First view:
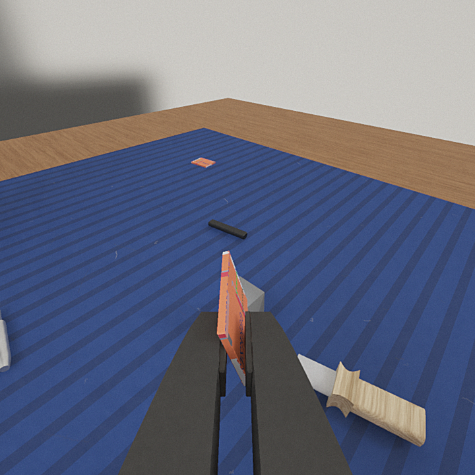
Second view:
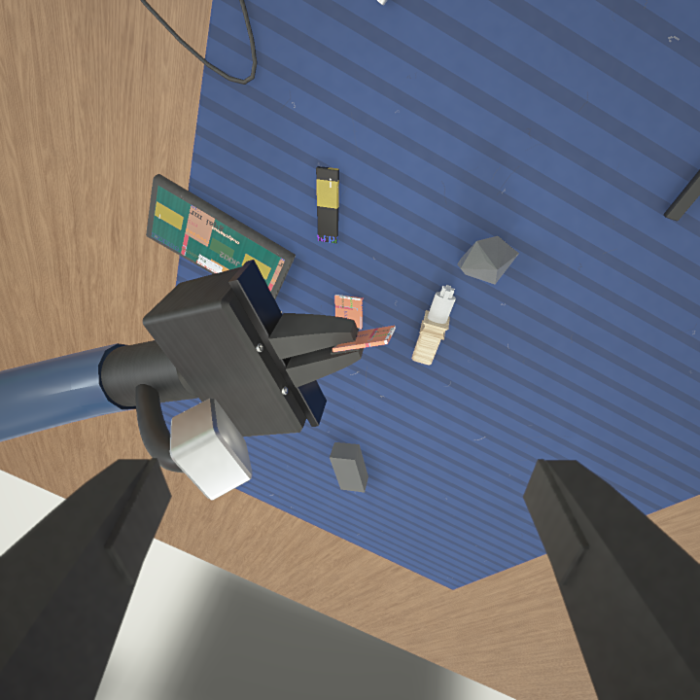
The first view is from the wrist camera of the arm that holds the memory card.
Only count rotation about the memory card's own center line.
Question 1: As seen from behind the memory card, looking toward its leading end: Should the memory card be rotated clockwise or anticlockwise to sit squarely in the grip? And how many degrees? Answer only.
16° clockwise
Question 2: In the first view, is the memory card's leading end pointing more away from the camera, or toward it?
away
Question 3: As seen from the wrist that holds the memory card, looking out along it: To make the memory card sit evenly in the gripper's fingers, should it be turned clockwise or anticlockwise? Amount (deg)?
16° clockwise
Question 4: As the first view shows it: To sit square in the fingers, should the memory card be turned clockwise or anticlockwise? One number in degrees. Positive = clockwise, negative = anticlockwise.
16
